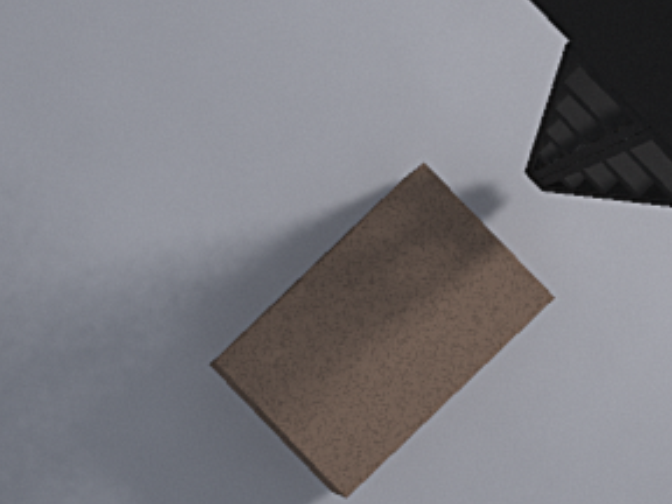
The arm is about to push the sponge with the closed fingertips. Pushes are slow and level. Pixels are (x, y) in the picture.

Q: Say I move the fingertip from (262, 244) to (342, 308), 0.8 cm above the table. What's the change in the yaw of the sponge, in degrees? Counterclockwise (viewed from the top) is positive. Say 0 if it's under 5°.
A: 0
